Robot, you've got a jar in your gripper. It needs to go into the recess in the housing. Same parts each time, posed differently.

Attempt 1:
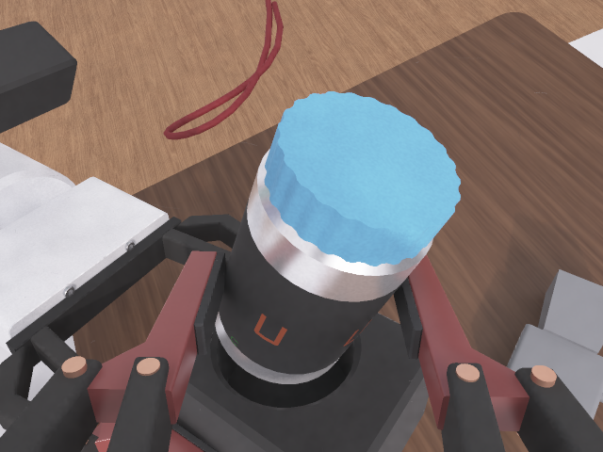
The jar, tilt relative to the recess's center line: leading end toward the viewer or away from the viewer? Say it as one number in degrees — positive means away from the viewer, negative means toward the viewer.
13

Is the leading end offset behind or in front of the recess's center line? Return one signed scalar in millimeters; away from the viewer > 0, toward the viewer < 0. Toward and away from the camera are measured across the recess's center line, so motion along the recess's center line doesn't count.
2
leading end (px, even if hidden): [280, 320]
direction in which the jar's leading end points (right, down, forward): [-0.29, 0.61, 0.74]

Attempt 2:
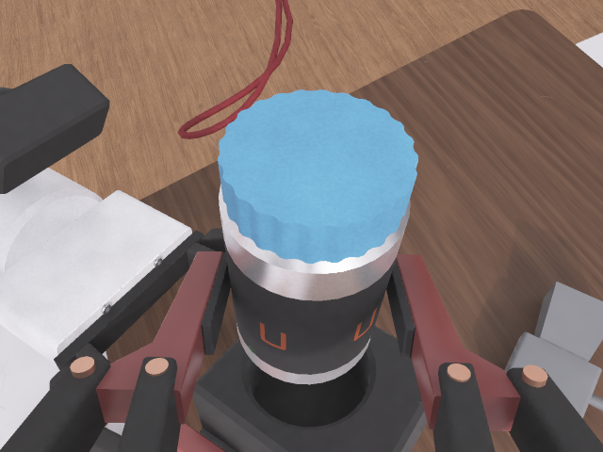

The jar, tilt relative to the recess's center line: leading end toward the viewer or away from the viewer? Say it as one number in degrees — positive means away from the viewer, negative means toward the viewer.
8

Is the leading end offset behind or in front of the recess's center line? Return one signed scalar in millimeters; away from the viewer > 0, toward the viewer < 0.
-2
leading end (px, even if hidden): [304, 321]
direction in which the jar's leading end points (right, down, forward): [-0.03, 0.63, 0.78]

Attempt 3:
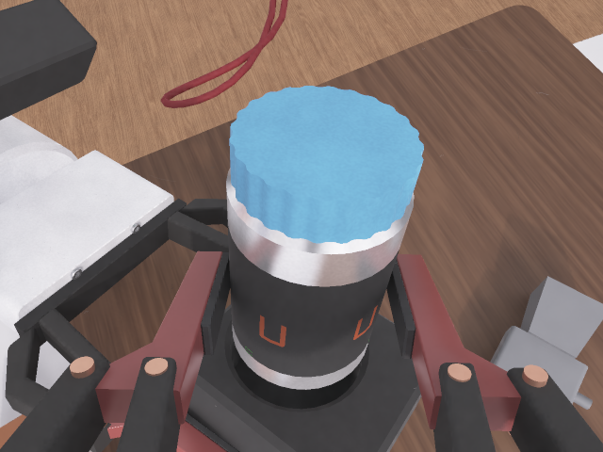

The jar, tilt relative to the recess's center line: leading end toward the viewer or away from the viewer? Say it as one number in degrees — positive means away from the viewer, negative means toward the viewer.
2

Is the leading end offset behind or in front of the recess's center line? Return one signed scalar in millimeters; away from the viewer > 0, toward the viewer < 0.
-3
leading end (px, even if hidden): [300, 328]
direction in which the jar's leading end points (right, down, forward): [-0.08, 0.70, 0.71]

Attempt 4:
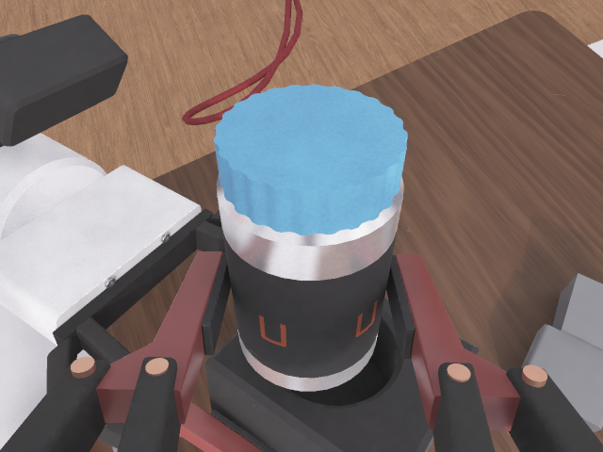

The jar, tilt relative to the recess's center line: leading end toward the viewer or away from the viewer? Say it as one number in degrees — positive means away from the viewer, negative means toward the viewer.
3

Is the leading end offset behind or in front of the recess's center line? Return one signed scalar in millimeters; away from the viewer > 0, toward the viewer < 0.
-7
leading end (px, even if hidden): [307, 331]
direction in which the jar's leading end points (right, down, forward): [0.00, 0.73, 0.69]

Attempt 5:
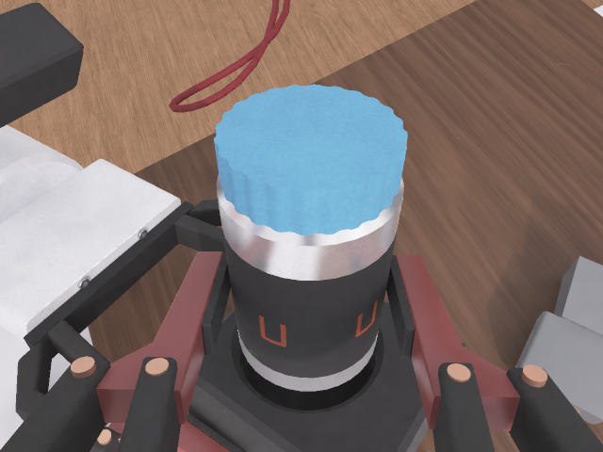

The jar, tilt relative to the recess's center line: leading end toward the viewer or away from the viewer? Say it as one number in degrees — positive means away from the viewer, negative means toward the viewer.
0

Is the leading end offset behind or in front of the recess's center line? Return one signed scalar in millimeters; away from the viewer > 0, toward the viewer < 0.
0
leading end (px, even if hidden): [307, 331]
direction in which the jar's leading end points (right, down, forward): [0.00, 0.73, 0.69]

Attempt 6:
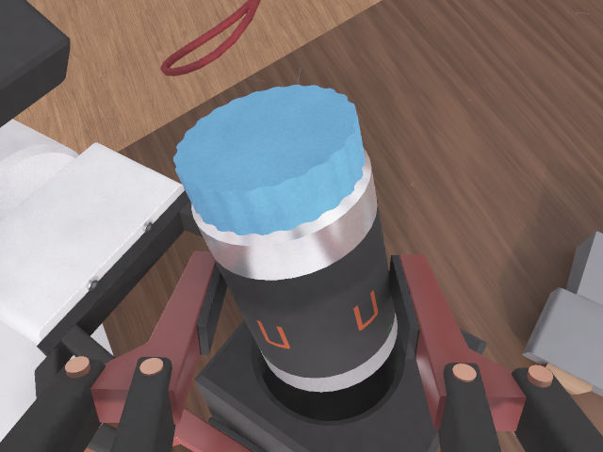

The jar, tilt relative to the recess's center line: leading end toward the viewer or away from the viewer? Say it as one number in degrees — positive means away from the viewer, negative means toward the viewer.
-8

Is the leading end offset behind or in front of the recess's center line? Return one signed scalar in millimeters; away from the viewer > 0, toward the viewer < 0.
3
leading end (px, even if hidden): [328, 331]
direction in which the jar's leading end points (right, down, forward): [0.23, 0.72, 0.65]

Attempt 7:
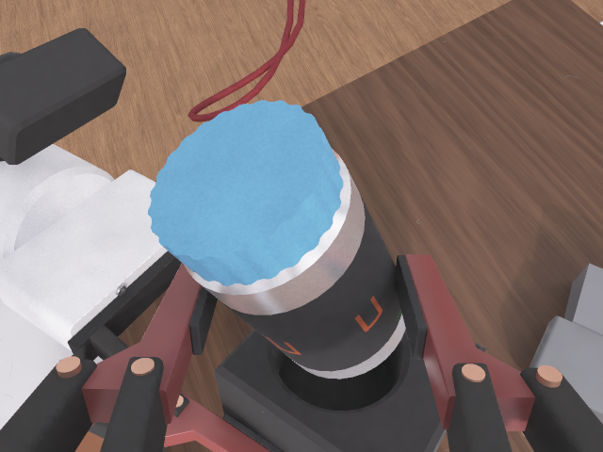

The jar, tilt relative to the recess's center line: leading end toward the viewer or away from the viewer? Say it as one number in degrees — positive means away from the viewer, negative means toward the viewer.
15

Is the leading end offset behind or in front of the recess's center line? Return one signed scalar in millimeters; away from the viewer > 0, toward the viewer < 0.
0
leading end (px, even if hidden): [343, 313]
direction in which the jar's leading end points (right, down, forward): [0.38, 0.53, 0.76]

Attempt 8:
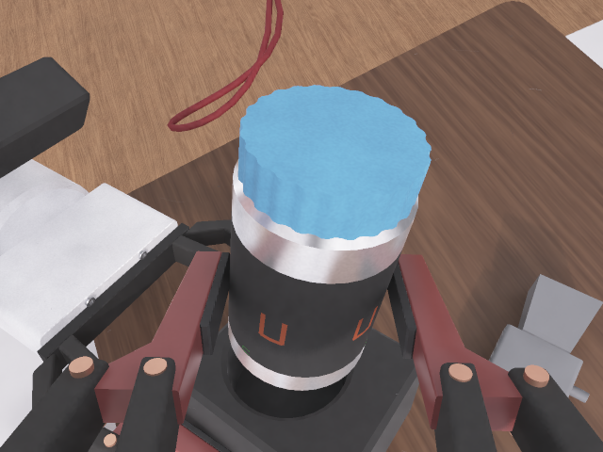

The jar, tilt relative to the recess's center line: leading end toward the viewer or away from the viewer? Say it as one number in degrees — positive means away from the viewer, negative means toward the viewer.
1

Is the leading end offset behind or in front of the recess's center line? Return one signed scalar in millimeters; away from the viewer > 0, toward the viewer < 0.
-9
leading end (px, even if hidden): [296, 329]
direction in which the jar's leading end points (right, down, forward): [-0.12, 0.71, 0.69]
